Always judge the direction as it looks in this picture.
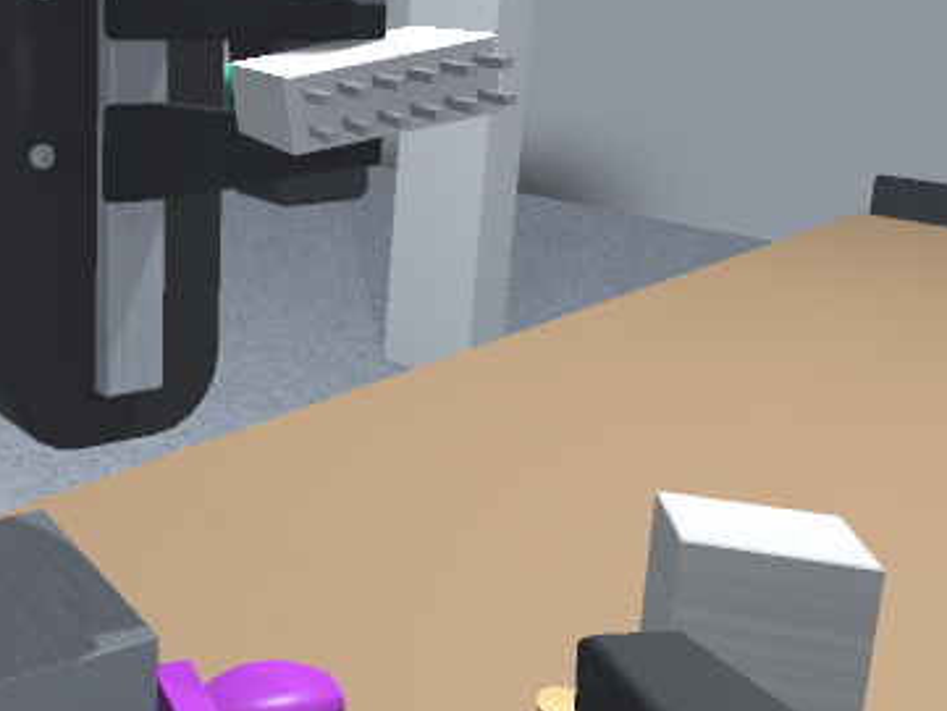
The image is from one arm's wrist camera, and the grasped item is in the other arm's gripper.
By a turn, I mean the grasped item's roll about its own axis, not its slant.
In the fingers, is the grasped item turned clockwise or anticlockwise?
anticlockwise
